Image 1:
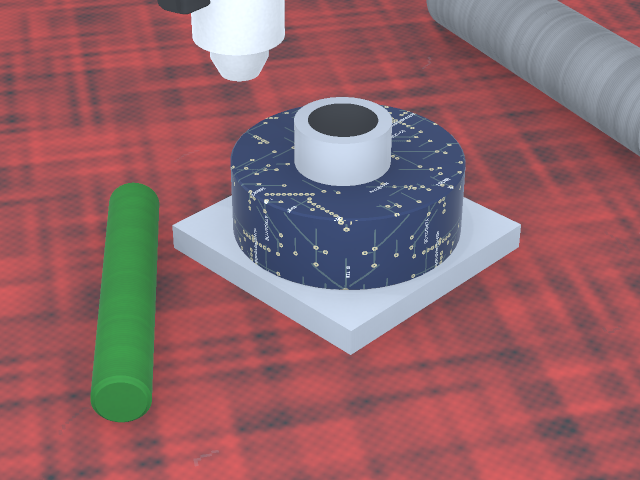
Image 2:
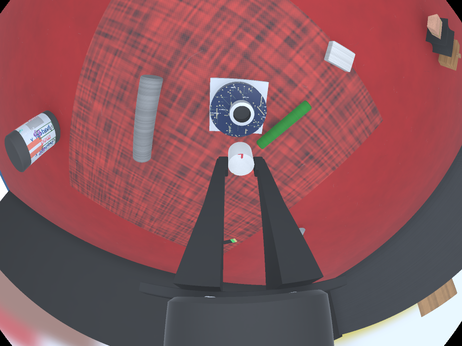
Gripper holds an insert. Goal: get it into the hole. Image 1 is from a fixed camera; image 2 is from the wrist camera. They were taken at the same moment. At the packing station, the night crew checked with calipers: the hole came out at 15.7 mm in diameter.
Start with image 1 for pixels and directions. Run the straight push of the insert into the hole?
Not yet. Shift the insert 23.4 mm right and 23.6 mm toward the camera. Then guide it straight in.
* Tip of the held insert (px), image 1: [240, 72]
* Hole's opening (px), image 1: [343, 119]
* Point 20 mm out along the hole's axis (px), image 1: [344, 37]
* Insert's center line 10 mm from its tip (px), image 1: [238, 33]
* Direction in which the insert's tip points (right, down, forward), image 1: [0.00, 0.83, 0.55]
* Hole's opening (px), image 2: [242, 114]
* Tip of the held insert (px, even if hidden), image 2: [239, 147]
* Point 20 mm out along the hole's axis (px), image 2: [243, 121]
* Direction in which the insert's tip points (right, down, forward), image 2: [0.01, -0.59, 0.81]
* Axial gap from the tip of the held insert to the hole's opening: 0.2 mm
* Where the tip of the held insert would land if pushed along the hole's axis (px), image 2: [239, 147]
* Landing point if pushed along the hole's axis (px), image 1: [240, 73]
